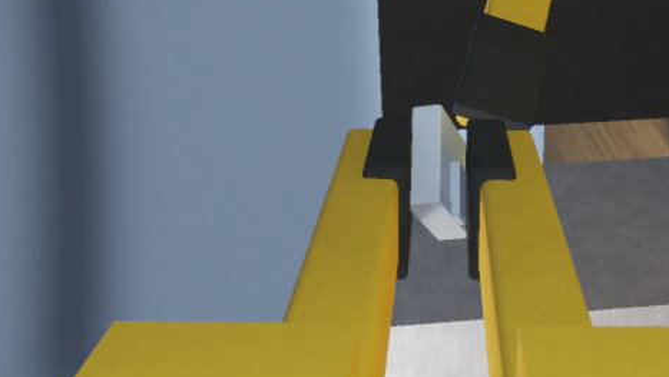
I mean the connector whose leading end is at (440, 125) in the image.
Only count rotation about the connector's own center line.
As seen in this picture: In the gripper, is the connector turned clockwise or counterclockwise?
counterclockwise
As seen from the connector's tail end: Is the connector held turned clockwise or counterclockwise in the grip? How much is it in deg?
counterclockwise, 17 degrees
